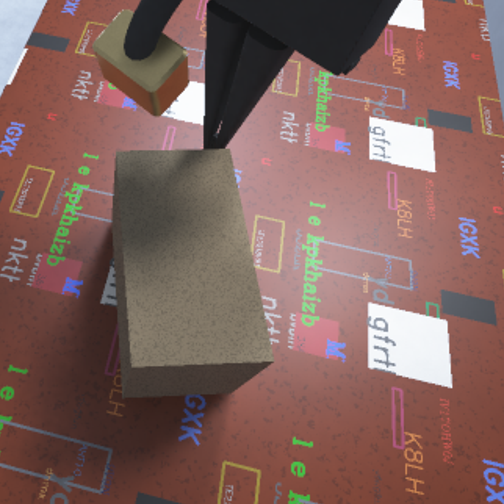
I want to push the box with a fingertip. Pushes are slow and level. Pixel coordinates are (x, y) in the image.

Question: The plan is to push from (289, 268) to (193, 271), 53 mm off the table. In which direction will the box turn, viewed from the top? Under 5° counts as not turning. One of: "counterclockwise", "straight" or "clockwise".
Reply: straight
